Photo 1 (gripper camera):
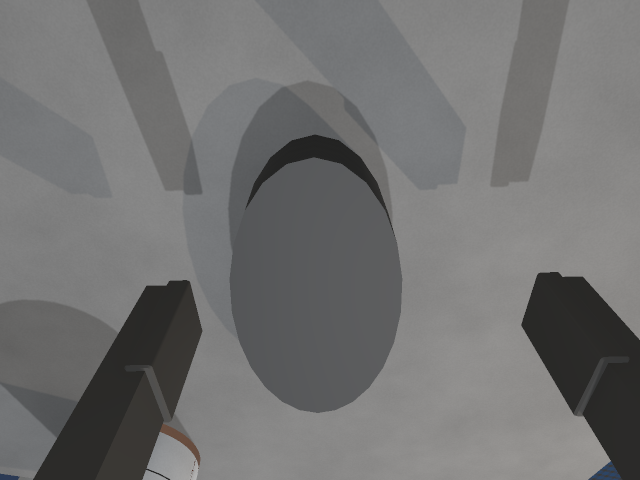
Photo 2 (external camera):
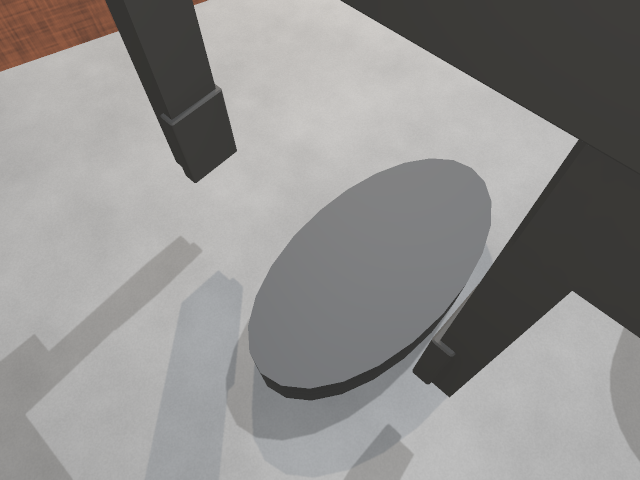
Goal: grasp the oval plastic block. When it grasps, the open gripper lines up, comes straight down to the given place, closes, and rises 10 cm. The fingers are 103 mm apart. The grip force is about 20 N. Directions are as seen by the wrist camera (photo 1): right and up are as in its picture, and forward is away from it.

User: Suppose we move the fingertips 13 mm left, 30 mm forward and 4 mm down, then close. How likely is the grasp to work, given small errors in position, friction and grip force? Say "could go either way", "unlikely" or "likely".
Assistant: likely

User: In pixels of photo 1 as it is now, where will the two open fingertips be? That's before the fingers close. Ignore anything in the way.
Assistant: [187, 304] and [455, 299]

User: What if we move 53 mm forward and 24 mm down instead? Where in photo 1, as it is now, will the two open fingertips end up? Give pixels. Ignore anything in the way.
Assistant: [233, 340] and [465, 335]

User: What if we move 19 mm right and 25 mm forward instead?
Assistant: [267, 295] and [545, 290]

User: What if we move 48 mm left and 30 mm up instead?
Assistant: [42, 212] and [371, 204]
